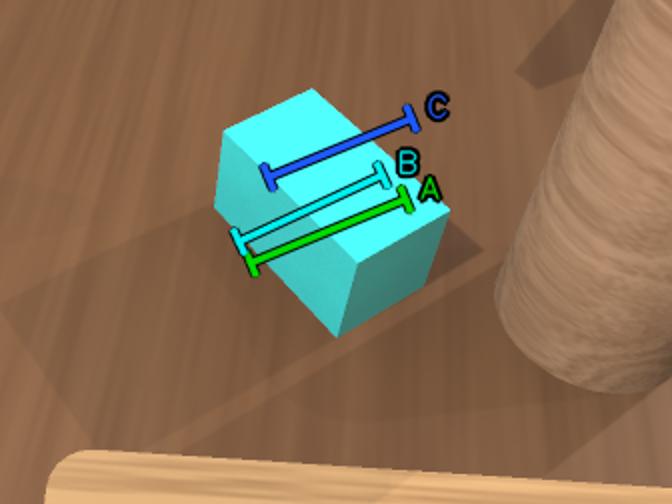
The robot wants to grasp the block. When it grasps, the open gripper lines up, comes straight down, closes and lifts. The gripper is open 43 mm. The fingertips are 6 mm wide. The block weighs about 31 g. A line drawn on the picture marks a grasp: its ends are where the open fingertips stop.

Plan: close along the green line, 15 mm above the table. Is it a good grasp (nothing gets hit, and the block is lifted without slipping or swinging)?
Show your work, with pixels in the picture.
Open fingertips: (250, 263) and (405, 199)
Way in: clear.
The fingers overlap it by 13 mm from their tips.
Width at the pads: 27 mm
Once gripped, the pads press on it head-on.
Weight: about 31 g
Center of mass: (324, 208), 7 mm horizontally from the middle of where it's gripped
The pads can hold that.
Answer: Yes
